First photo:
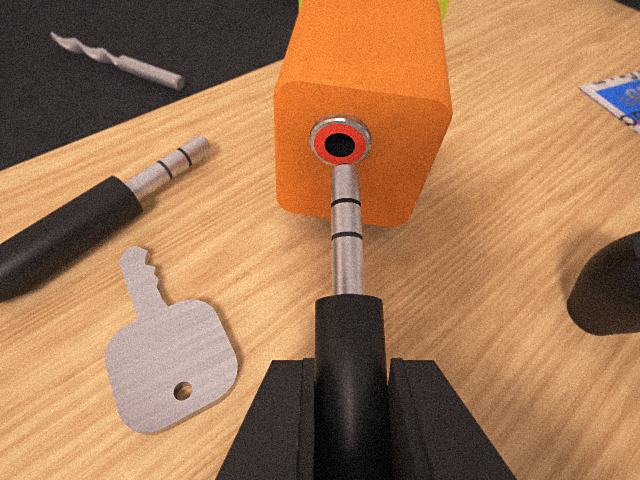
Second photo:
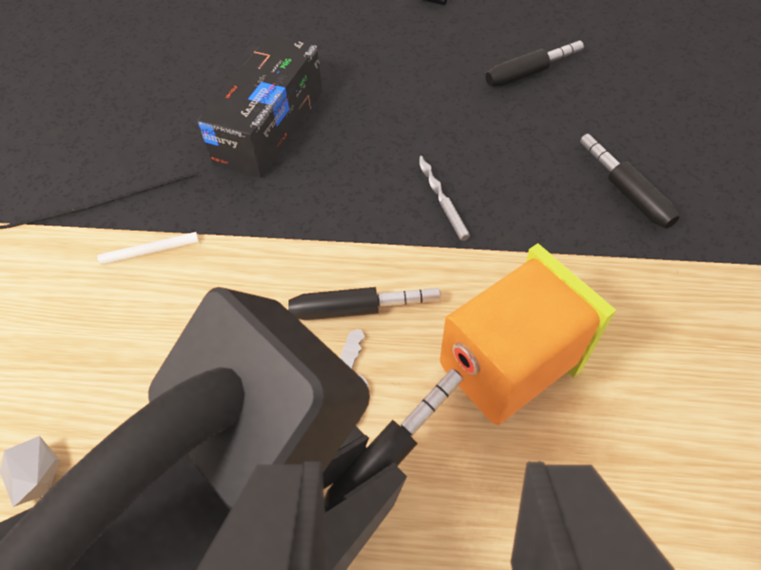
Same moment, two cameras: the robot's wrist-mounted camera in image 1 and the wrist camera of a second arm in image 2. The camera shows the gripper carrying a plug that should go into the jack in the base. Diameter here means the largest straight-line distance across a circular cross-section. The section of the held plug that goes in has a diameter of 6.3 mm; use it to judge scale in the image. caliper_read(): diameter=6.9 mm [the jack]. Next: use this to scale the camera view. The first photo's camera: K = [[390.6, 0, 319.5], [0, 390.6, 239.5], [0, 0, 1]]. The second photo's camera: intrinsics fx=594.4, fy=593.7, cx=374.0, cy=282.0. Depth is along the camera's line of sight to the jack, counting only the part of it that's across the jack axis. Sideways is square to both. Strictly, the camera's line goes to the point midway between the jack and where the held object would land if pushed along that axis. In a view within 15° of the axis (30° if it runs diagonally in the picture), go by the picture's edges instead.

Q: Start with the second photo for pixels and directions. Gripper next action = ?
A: Tilt the plug's rear end 11° toward the top of the picture and 10° nearer to the camera, pivoting on its tip. Shift the plug 3 mm toward the top of the picture and 2 mm nearer to the camera. Then guide it straight in.
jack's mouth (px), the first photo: (339, 145)
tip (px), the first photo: (344, 168)
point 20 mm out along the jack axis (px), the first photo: (330, 214)
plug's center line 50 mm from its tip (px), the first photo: (351, 416)
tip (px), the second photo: (458, 372)
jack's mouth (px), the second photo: (464, 360)
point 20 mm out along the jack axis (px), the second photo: (423, 389)
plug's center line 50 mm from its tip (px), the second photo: (368, 472)
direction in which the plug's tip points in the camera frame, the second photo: [0.69, -0.70, 0.19]
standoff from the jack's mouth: 4 mm
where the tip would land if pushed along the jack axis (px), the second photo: (466, 367)
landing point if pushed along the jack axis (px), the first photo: (346, 155)
